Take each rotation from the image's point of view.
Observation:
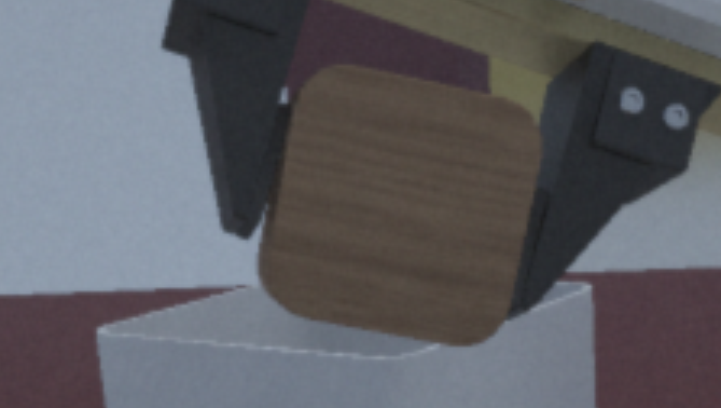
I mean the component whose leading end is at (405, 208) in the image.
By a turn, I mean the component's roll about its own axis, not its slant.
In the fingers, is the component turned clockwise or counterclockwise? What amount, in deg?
6° counterclockwise
